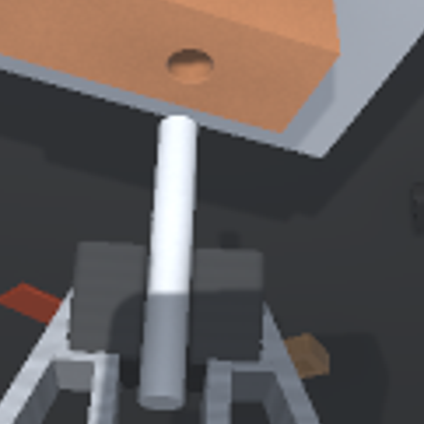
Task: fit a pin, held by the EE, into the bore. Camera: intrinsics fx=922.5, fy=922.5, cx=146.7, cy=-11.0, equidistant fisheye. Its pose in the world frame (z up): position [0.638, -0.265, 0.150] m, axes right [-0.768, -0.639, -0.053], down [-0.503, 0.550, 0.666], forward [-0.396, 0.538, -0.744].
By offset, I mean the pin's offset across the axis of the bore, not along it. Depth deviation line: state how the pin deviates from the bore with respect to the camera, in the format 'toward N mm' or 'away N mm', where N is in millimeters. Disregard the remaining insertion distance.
away 2 mm

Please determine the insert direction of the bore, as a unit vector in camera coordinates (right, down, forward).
[0.05, -0.67, 0.74]

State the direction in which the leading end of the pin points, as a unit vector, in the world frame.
[0.03, -0.06, -1.00]

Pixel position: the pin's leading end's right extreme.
(197, 127)

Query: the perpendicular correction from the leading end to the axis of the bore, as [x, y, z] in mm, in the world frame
[0.1, -2.3, 0.0]

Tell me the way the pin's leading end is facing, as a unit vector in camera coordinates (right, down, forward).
[0.07, -0.71, 0.70]

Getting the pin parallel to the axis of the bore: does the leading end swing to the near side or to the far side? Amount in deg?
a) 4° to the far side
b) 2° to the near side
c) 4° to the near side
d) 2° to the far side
a

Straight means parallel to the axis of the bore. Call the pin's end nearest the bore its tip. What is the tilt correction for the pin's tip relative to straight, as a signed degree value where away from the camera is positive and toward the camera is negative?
+4°

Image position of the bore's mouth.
(190, 66)

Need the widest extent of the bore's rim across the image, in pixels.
47 px

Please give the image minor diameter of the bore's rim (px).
32 px

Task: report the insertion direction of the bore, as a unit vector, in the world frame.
[0.00, 0.00, -1.00]

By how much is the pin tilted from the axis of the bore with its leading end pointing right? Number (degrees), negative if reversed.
1

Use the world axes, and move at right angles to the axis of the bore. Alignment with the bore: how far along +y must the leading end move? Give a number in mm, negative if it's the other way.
-2

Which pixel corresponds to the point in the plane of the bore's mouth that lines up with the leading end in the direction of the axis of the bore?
(180, 74)
